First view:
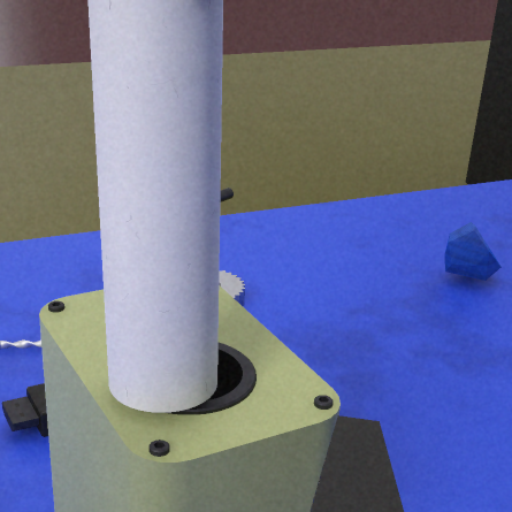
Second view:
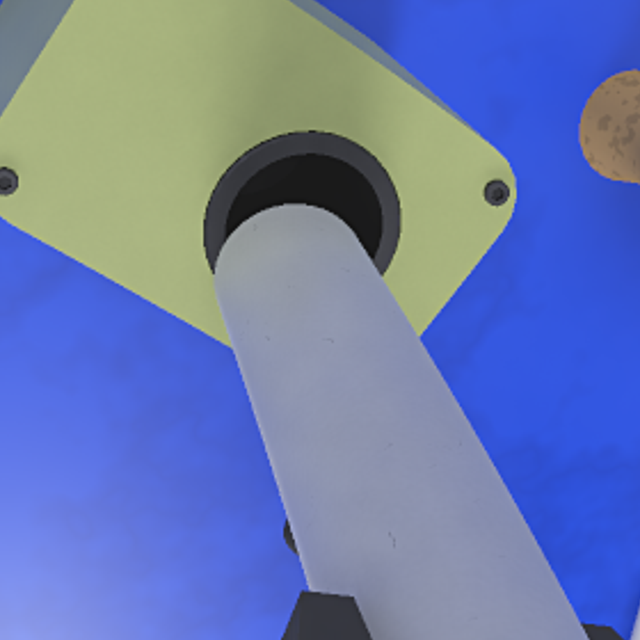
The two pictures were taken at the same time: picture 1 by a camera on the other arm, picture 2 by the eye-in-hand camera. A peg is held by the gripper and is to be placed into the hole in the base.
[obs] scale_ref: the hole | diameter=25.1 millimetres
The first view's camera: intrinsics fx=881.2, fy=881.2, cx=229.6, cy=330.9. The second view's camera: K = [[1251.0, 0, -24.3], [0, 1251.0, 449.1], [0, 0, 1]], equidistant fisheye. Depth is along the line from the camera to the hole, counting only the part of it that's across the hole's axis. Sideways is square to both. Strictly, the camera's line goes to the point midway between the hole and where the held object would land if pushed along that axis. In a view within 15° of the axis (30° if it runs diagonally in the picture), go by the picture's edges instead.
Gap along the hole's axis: 0 mm
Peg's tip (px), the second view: [290, 277]
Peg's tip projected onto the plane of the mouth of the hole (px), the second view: [289, 275]
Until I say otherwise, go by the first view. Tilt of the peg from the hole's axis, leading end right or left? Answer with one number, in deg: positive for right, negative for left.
1
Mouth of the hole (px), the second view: [304, 231]
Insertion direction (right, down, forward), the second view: [0.00, -0.53, 0.85]
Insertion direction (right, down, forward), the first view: [-0.04, 0.87, 0.49]
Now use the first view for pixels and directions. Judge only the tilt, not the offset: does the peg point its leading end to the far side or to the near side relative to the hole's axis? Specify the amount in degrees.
Near side, 1°
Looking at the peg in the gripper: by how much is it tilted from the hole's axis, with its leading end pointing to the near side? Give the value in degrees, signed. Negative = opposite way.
1
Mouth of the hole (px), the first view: [188, 371]
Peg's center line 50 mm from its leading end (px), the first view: [159, 165]
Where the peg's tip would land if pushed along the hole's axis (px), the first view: [163, 384]
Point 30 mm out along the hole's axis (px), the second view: [357, 318]
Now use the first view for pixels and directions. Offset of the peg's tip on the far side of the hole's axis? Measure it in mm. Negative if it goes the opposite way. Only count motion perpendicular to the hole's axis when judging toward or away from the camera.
-5
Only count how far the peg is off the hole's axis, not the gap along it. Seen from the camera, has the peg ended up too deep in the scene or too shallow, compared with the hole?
Too shallow
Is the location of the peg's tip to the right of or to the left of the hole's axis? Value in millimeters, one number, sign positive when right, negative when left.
-6
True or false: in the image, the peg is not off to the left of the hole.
False
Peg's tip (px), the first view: [163, 382]
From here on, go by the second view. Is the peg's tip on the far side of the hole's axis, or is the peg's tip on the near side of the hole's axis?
Far side
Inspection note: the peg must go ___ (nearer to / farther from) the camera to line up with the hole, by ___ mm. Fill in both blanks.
Nearer to, 5 mm
